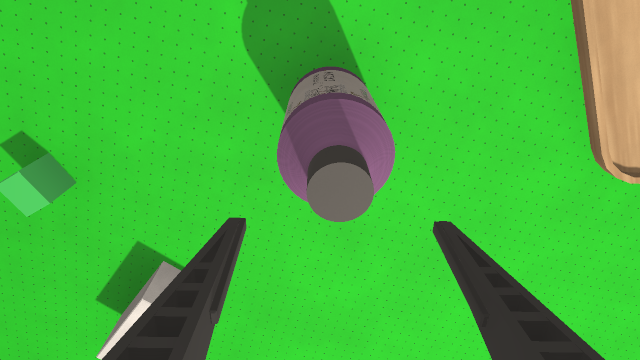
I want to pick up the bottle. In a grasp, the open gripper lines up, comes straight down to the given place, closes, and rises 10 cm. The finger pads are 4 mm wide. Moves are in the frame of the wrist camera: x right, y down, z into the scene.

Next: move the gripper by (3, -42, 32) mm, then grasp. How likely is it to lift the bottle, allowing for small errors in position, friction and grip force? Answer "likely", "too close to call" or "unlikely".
unlikely
